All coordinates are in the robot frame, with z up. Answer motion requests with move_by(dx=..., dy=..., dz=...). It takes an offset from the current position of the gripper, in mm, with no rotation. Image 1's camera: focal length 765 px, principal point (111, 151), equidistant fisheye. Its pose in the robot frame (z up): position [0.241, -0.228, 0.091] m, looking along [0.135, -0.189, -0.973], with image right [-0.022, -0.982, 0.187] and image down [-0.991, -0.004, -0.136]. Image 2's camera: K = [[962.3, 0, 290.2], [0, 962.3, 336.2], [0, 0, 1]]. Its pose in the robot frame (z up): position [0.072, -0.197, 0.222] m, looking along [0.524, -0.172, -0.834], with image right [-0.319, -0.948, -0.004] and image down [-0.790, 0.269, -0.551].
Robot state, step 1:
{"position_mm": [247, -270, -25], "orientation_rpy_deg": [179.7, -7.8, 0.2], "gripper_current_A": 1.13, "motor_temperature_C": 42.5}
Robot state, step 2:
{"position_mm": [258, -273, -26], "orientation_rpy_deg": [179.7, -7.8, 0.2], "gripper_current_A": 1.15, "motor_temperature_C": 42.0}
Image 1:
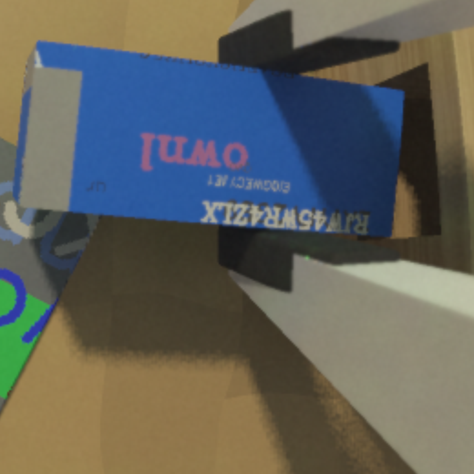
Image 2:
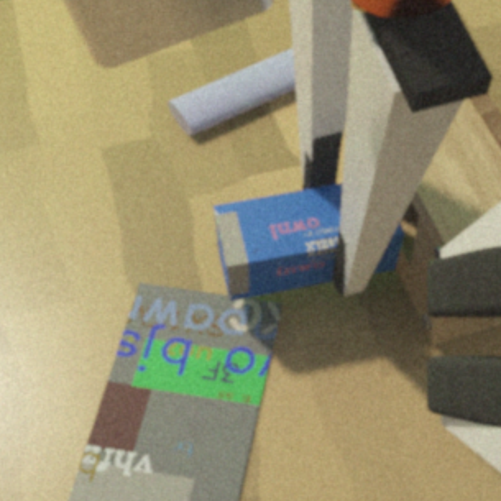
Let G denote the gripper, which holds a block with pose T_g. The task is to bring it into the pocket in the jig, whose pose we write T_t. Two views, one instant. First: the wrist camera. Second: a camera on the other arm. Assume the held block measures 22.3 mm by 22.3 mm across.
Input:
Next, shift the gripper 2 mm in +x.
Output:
move_by(dx=2, dy=0, dz=0)
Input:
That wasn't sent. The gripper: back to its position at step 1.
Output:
move_by(dx=-11, dy=3, dz=1)
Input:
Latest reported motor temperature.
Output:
42.0 C
